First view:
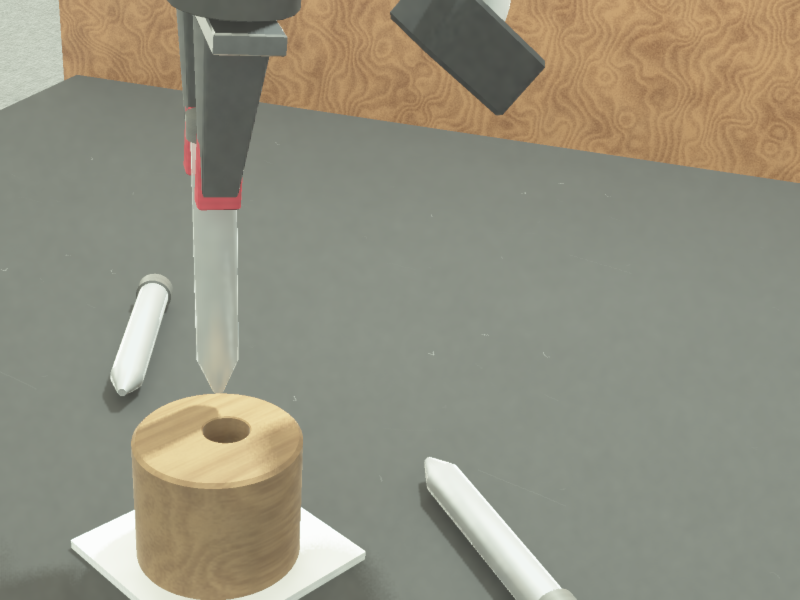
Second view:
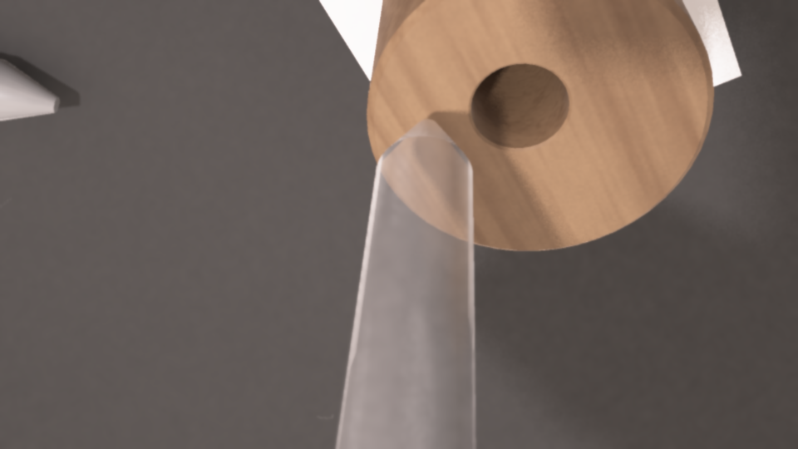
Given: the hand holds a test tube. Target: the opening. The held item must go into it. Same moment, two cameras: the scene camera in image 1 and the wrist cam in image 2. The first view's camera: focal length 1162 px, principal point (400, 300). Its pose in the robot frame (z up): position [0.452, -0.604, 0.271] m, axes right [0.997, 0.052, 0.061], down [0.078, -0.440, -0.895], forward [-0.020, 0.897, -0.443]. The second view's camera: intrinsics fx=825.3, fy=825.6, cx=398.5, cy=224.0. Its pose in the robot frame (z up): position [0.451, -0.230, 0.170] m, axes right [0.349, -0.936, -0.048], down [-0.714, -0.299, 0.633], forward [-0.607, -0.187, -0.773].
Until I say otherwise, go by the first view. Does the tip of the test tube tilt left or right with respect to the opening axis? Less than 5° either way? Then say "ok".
ok

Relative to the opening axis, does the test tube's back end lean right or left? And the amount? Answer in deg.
1° left

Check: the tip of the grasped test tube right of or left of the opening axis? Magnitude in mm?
2.7 mm left

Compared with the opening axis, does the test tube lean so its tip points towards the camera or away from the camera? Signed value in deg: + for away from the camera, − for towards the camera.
-1

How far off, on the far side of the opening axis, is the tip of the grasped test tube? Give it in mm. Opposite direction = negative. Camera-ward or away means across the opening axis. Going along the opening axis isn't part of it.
15.0

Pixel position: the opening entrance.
(226, 429)

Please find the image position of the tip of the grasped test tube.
(218, 390)

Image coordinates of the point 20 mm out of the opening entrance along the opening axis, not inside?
(226, 379)

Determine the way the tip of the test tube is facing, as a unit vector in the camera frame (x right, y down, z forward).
[-0.05, 0.90, 0.43]

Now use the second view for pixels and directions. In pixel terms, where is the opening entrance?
(520, 108)

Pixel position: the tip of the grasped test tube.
(427, 128)

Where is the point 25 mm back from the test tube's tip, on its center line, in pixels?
(420, 228)

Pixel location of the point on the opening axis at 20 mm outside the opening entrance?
(528, 180)

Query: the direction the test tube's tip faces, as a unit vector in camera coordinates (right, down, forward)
[0.06, -0.64, 0.77]

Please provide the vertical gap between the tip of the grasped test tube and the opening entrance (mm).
6.5

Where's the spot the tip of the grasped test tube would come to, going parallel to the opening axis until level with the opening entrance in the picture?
(428, 107)

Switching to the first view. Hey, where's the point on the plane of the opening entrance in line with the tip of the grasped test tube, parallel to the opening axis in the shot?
(218, 406)
